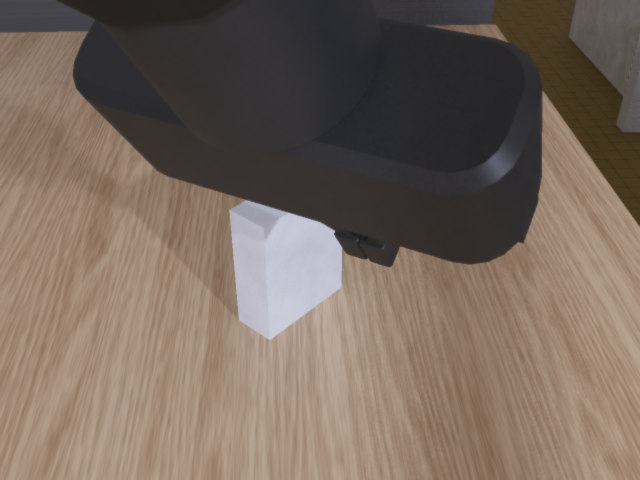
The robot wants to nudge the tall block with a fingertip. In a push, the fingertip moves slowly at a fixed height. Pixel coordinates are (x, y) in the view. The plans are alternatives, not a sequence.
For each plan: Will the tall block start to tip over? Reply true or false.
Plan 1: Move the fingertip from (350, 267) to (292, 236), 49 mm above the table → true
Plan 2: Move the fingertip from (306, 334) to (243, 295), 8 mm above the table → false
